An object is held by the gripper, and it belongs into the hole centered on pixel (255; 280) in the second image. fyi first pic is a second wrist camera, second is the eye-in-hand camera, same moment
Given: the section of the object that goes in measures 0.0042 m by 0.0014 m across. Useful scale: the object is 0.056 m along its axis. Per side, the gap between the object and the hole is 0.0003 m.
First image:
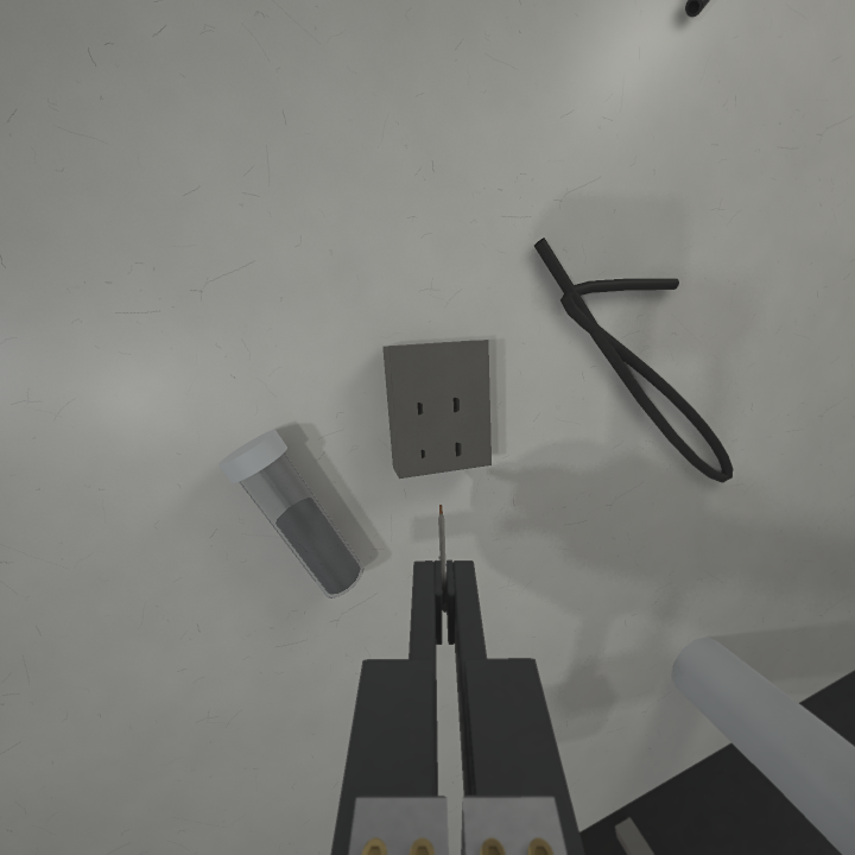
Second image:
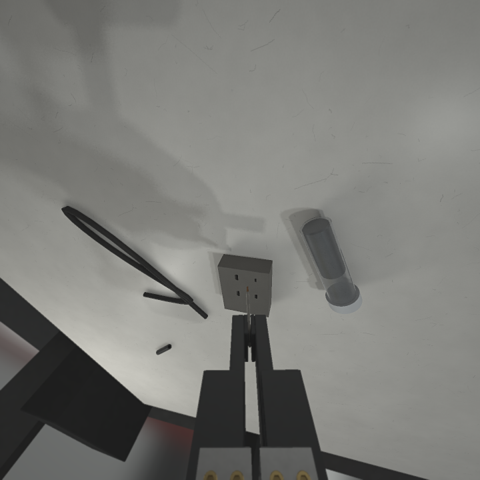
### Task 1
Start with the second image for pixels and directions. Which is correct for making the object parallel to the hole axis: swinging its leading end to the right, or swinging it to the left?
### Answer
Right

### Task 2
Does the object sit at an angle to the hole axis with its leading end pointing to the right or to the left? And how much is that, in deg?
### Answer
Left, 12°

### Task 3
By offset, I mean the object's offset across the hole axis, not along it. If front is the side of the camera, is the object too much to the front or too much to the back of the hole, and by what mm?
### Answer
Too much to the front, 18.1 mm.

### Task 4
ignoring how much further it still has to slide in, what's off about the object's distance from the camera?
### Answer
it's too close

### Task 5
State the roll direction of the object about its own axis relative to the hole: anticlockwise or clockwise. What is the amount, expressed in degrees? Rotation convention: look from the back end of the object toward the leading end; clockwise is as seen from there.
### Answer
Can't tell exactly from this view: somewhere between 32° clockwise and 5° anticlockwise. A closer look or another angle would help.

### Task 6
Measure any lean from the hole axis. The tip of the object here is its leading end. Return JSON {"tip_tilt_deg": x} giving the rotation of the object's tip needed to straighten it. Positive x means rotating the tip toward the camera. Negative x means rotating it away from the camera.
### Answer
{"tip_tilt_deg": 15}

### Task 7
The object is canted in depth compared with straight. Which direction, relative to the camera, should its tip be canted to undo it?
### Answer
Toward the camera
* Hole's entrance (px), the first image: (423,454)
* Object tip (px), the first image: (440,508)
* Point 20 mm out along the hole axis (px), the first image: (433,465)
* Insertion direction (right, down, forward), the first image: [-0.25, -0.20, 0.95]
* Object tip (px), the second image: (247,288)
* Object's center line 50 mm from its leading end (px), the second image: (249,336)
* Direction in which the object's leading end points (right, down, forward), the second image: [0.01, -0.41, 0.91]
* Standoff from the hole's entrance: 27.5 mm
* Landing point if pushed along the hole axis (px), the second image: (254,266)
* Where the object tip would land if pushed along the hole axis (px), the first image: (426,487)
